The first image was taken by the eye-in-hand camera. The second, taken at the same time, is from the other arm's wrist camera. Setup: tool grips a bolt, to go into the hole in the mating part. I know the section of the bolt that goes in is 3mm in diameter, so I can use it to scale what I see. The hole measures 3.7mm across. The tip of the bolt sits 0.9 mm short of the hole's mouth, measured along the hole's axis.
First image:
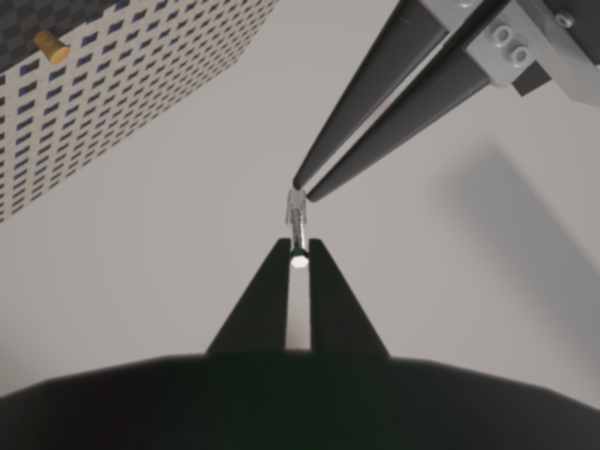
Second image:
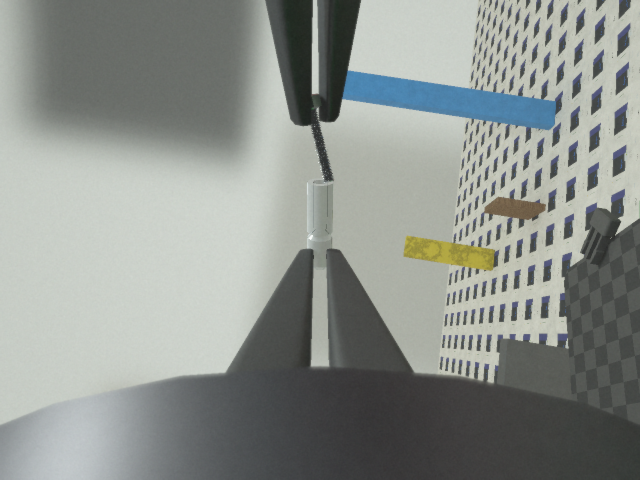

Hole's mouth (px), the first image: [296, 220]
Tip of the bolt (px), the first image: [296, 211]
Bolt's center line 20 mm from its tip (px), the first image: [299, 260]
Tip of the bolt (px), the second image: [329, 181]
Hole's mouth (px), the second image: [320, 182]
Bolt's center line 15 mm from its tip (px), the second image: [314, 120]
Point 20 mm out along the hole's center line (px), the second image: [320, 99]
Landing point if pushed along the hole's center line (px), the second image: [329, 185]
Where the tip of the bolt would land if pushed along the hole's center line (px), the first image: [296, 210]
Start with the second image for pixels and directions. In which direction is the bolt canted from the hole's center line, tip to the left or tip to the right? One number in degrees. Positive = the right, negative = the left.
15
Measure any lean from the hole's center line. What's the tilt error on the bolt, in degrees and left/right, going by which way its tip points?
15° right
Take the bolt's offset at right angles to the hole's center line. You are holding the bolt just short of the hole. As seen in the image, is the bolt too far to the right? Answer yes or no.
Yes
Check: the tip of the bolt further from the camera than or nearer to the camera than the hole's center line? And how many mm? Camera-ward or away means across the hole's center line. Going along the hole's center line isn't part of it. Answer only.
Nearer, 2.7 mm
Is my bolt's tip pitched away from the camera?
No.
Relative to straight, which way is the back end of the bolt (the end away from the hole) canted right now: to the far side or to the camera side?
Far side
